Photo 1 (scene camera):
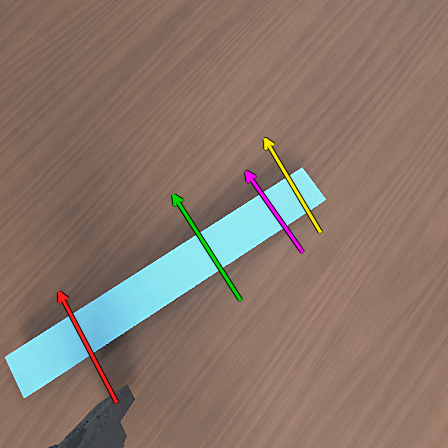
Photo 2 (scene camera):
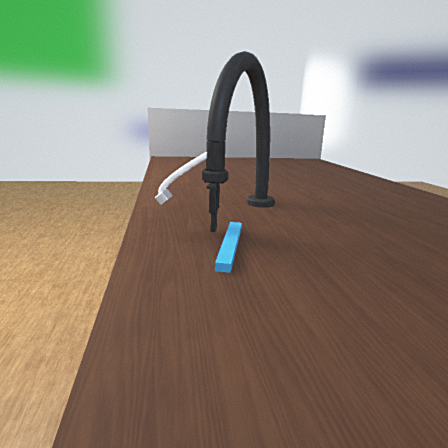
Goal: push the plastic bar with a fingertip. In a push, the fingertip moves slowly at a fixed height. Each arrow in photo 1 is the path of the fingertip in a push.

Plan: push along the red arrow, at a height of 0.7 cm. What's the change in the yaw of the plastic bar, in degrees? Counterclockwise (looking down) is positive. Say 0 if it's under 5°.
-22
